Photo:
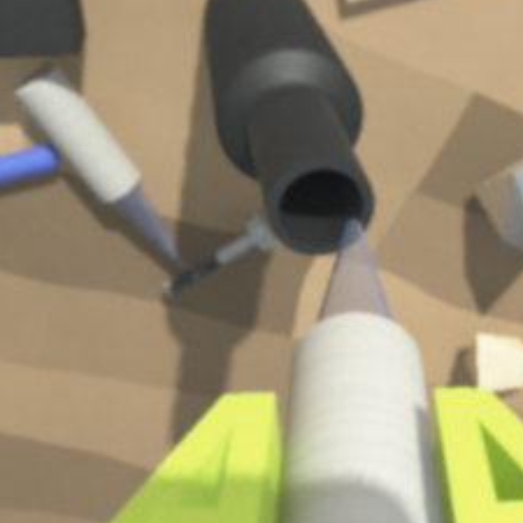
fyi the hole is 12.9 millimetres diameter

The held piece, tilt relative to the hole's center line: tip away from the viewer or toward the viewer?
Away
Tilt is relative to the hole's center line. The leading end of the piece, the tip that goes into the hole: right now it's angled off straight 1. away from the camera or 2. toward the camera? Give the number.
1
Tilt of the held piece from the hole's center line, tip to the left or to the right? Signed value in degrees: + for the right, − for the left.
10
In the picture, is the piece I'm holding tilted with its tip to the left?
No
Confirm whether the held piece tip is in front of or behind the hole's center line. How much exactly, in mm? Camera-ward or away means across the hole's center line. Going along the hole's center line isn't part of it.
0.5 mm in front
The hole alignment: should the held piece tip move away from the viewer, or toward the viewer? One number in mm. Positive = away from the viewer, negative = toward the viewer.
0.5
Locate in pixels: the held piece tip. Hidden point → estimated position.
[353, 226]
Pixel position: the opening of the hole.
[321, 208]
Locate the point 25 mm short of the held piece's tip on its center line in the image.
[355, 329]
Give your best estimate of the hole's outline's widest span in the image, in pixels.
87
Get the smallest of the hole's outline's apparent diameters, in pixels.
76
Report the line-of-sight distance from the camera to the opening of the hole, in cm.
11.8 cm
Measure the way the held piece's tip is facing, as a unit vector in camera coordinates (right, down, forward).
[0.04, -0.49, 0.87]
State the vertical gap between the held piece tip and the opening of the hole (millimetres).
9.2
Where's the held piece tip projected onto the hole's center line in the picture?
[331, 238]
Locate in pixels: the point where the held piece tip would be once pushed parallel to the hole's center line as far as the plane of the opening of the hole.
[341, 197]
